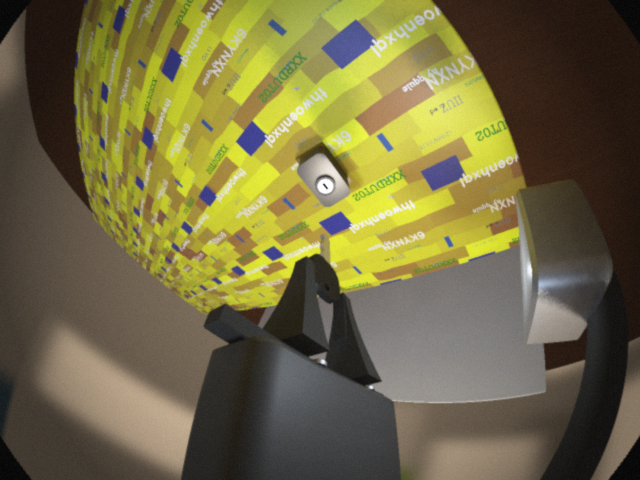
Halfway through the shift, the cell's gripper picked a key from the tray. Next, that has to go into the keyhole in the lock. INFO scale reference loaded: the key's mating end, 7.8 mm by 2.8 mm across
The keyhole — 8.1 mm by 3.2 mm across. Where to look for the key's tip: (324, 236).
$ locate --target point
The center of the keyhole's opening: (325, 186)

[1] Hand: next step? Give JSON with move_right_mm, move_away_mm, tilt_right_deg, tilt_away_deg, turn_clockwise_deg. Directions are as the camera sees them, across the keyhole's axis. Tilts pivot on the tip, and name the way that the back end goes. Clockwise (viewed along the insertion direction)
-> {"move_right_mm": 0.0, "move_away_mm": 0.0, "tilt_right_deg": 0, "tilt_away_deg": 0, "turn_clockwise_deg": 0}
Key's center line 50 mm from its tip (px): (323, 295)
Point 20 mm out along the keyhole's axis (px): (325, 195)
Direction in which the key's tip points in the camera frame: [0.03, -0.59, 0.81]
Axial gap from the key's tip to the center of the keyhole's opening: 82 mm
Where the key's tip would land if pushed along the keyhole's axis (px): (325, 186)
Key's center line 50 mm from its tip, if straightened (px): (324, 296)
